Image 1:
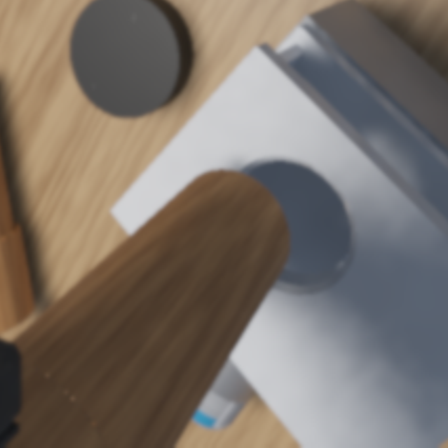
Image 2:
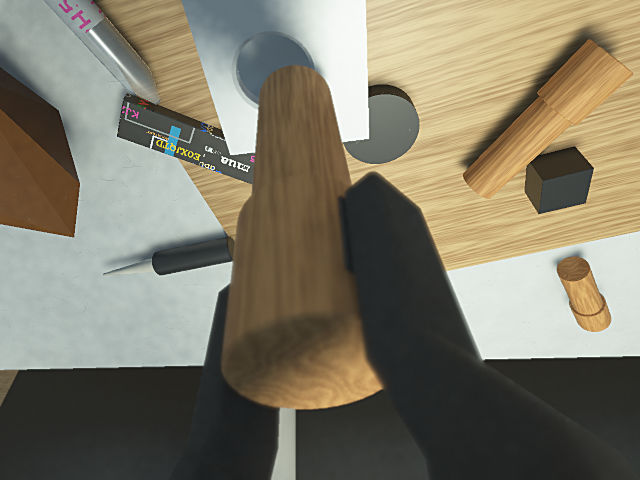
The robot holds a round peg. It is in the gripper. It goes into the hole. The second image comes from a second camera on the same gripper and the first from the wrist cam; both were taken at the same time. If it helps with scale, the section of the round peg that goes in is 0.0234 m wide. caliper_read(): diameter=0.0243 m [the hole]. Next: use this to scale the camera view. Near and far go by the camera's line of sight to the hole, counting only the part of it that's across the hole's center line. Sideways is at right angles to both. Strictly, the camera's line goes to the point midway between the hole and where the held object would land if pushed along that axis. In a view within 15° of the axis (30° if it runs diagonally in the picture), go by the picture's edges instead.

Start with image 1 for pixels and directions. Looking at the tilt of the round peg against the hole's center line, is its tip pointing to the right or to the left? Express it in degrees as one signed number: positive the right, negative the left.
-1.8
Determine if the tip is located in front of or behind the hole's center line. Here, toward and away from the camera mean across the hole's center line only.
behind
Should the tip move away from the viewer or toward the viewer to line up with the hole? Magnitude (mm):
5.5 mm toward
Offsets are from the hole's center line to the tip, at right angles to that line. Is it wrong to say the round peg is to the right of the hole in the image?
Yes
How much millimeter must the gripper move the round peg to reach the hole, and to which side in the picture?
7.1 mm to the right
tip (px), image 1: [231, 229]
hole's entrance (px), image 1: [286, 224]
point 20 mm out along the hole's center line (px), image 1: [250, 272]
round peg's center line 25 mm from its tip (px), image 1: [171, 301]
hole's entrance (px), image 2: [273, 75]
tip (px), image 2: [295, 102]
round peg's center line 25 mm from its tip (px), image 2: [298, 142]
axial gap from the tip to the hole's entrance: 6.2 mm
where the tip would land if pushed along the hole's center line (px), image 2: [295, 93]
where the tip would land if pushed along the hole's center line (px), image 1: [243, 216]
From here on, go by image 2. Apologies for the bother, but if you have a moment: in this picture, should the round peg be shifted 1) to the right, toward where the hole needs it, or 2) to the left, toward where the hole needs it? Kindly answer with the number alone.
2
